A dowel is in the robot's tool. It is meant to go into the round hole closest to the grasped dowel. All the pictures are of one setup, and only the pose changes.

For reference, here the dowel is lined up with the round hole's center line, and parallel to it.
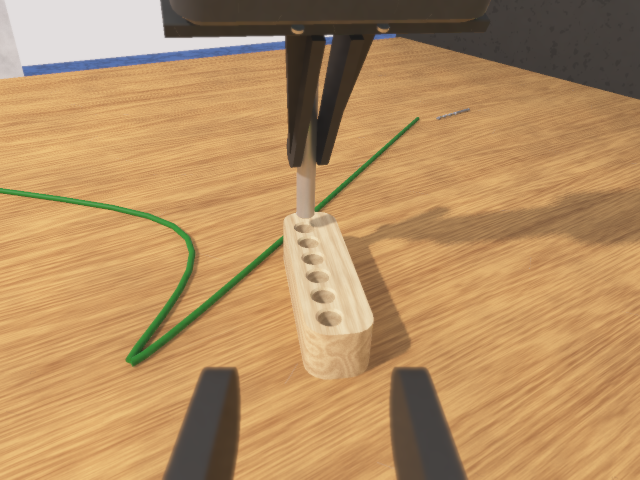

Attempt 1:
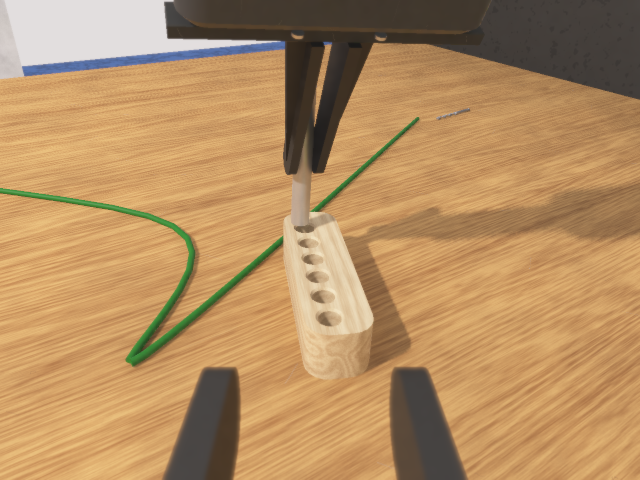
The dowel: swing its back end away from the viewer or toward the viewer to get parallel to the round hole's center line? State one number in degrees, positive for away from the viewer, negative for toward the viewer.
-2.6
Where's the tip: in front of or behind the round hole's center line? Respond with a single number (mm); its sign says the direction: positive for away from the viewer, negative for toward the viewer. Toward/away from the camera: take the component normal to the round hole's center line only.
-0.8
